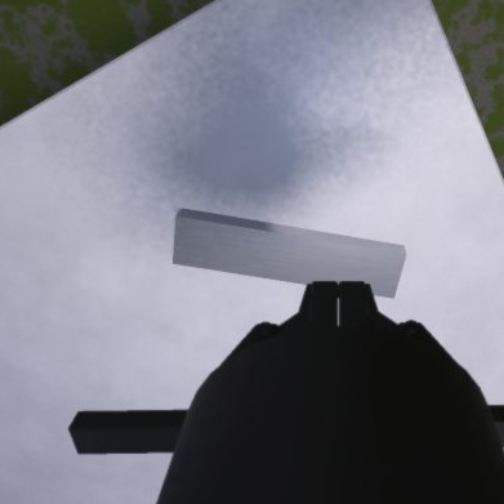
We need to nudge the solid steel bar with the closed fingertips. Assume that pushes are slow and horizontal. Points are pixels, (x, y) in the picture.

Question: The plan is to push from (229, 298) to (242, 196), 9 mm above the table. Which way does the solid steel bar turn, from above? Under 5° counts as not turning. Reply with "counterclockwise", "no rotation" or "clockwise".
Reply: clockwise
